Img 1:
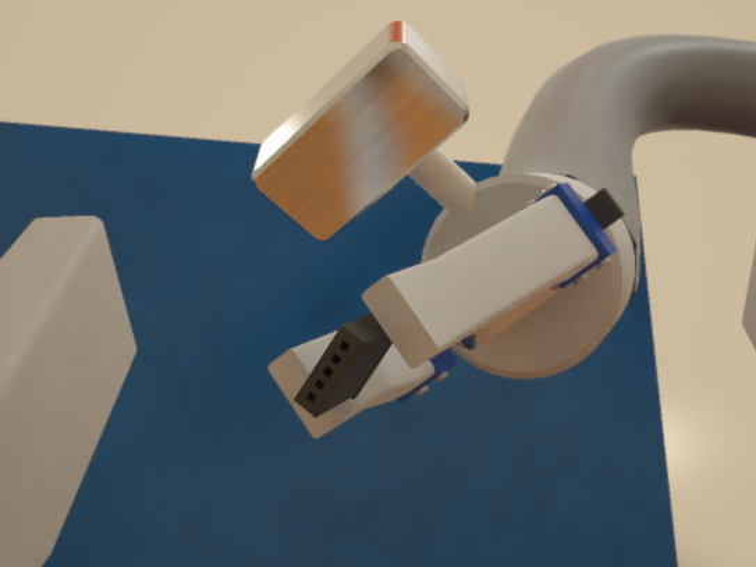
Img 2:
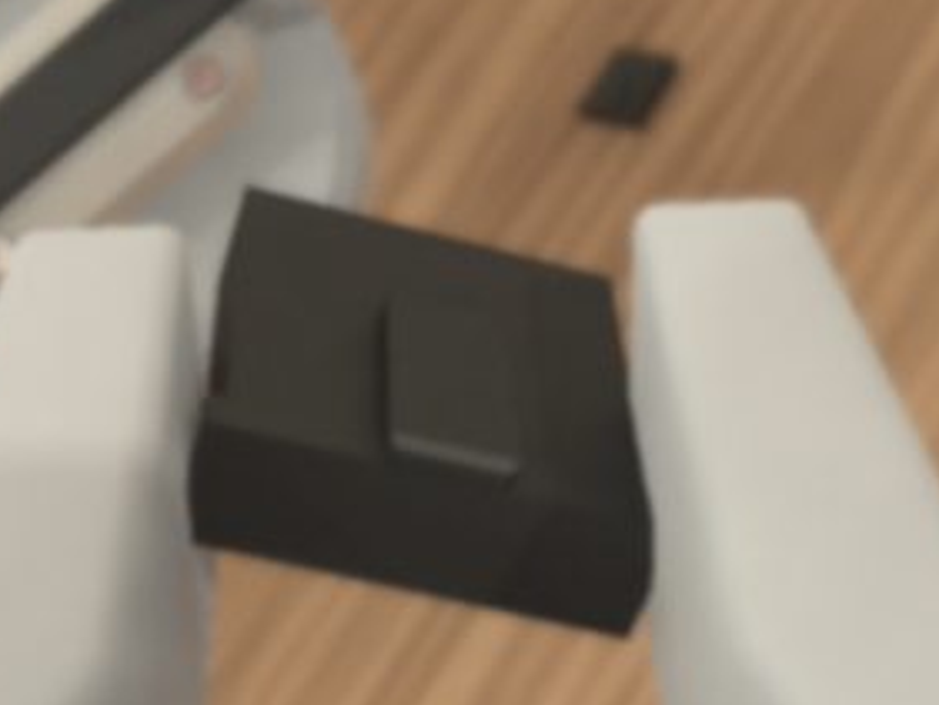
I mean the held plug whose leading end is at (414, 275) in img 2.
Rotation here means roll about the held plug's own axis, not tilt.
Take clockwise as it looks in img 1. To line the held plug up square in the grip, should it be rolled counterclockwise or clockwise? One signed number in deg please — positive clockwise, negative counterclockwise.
19
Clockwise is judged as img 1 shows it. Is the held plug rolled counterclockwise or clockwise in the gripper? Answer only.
Counterclockwise
